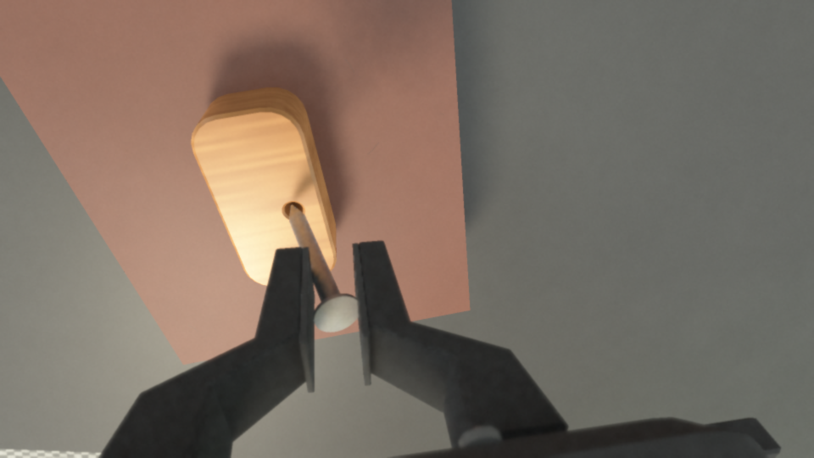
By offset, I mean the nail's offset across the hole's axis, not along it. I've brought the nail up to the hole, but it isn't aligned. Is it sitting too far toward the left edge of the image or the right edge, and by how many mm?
The left edge, 1 mm
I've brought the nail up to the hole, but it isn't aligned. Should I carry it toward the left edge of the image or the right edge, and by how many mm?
The right edge, 1 mm
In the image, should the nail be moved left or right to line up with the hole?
Right
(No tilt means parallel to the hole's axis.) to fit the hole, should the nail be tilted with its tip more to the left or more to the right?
right
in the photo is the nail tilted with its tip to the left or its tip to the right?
left
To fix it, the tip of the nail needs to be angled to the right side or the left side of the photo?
It needs to be angled to the right side.
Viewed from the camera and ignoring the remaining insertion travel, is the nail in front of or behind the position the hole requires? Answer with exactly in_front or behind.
in_front
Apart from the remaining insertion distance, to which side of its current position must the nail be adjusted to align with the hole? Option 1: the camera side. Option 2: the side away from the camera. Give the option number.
2
